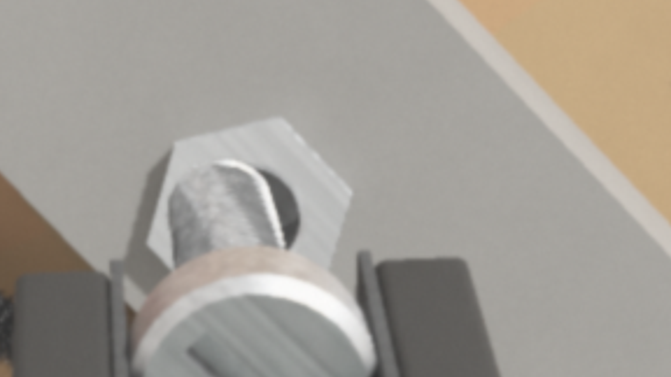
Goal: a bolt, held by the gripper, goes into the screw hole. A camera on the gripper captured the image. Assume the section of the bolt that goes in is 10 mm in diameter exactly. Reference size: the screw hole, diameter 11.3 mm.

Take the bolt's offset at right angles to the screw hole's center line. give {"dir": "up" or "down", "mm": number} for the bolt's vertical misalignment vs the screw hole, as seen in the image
{"dir": "up", "mm": 6.8}
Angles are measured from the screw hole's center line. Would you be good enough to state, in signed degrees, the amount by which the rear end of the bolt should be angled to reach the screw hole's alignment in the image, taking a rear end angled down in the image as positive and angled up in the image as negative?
-9°
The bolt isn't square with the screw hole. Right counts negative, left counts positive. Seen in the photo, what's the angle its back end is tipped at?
-9°
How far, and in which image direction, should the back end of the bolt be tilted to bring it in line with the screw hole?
9° to the left
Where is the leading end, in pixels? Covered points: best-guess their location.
(219, 208)
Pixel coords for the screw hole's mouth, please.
(248, 220)
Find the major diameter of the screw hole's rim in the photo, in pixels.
103 px
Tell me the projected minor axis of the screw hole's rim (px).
102 px
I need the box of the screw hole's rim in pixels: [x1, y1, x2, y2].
[197, 168, 299, 270]
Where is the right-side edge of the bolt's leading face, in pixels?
(270, 207)
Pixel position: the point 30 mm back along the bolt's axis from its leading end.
(240, 324)
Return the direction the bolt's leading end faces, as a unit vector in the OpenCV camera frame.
[0.01, -0.41, 0.91]
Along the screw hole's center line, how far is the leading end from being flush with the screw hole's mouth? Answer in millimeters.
Can't tell exactly when looking along the axis: about 16 to 41 mm. A look from the side would settle it.
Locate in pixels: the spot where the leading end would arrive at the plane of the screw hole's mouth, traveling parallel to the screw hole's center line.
(249, 157)
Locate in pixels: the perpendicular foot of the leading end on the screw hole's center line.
(218, 280)
